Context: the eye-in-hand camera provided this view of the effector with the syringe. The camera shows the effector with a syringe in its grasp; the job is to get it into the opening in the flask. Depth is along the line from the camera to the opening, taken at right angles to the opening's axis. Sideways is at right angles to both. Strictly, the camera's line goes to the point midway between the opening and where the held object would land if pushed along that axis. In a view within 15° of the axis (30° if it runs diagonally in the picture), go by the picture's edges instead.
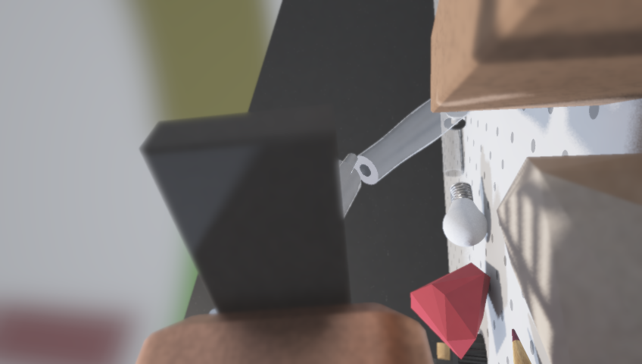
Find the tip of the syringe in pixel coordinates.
x=352, y=158
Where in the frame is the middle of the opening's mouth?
x=365, y=170
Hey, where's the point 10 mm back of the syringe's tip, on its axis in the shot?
x=342, y=174
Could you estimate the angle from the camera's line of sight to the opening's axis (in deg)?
53.4 degrees
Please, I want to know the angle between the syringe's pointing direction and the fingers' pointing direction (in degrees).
24.1 degrees
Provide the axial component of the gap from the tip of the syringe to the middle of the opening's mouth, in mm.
7 mm
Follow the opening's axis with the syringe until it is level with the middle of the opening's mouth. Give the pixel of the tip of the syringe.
x=364, y=149
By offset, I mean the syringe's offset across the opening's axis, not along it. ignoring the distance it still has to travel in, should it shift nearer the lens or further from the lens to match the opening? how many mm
further from the lens, 7 mm
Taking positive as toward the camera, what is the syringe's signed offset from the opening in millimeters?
+7 mm
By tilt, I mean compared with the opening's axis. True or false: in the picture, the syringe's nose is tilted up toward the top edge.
True
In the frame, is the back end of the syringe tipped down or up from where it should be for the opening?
down
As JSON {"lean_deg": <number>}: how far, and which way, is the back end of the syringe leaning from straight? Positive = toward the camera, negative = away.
{"lean_deg": 16.3}
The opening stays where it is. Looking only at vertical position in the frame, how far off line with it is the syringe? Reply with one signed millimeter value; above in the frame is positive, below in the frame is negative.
+6 mm
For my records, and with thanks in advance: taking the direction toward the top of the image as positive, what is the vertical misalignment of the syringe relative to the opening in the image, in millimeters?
+6 mm
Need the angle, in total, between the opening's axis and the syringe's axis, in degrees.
21.9 degrees
